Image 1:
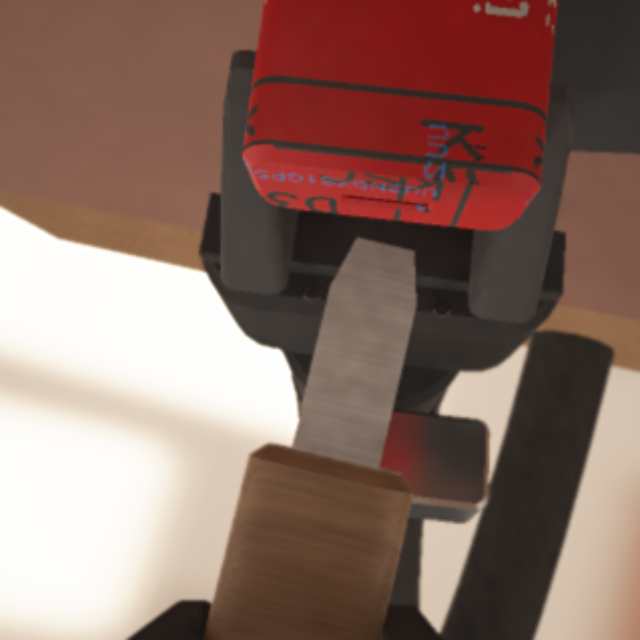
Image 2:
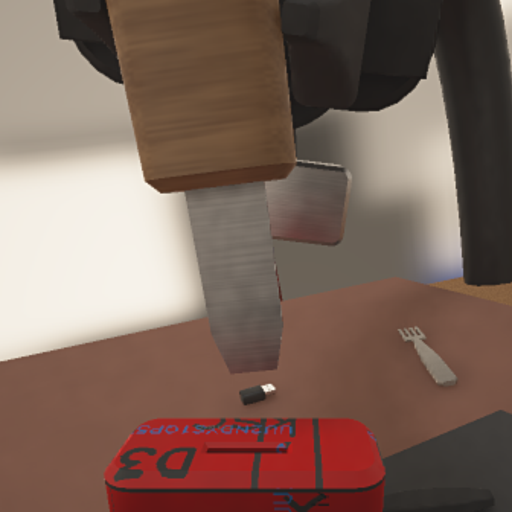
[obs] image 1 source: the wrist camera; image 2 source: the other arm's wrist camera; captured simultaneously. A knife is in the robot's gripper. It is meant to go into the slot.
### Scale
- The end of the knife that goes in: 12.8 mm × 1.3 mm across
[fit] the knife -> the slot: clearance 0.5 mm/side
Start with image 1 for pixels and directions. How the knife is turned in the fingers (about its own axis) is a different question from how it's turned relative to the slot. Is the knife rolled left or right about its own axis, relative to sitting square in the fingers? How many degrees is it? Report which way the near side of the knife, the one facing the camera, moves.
right, 2°
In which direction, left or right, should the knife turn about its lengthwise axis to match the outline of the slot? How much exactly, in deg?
left, 2°
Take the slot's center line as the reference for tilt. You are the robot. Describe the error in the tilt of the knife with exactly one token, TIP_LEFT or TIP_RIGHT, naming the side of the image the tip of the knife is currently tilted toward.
TIP_RIGHT
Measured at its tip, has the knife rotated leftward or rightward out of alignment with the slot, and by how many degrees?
Rightward, 7°
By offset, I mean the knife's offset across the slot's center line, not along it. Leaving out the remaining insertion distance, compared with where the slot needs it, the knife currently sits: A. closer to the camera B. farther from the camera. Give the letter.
A
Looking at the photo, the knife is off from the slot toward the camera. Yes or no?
Yes
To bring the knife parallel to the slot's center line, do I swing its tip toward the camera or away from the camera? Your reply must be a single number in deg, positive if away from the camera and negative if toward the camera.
1
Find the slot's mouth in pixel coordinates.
[386, 203]
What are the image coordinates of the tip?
[385, 245]
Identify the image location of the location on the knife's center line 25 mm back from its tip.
[346, 409]
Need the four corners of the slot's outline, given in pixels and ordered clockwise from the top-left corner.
[345, 196], [428, 205], [427, 211], [345, 201]
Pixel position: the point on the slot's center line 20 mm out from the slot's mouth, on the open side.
[372, 322]
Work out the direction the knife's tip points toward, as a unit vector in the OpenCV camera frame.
[0.23, -0.97, 0.08]
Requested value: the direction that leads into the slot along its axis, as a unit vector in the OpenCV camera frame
[0.12, -0.99, 0.09]
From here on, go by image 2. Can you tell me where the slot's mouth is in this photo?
[247, 447]
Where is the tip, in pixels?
[254, 371]
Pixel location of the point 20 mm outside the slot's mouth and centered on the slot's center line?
[242, 334]
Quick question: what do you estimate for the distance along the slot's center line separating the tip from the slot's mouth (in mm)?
10.1 mm
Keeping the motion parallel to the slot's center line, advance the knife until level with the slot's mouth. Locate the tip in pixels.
[255, 420]
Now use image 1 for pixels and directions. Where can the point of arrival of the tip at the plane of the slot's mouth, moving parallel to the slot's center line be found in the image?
[393, 179]
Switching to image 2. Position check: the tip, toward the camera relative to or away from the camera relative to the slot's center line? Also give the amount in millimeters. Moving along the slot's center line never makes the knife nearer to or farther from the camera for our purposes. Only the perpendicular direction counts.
away, 9.6 mm
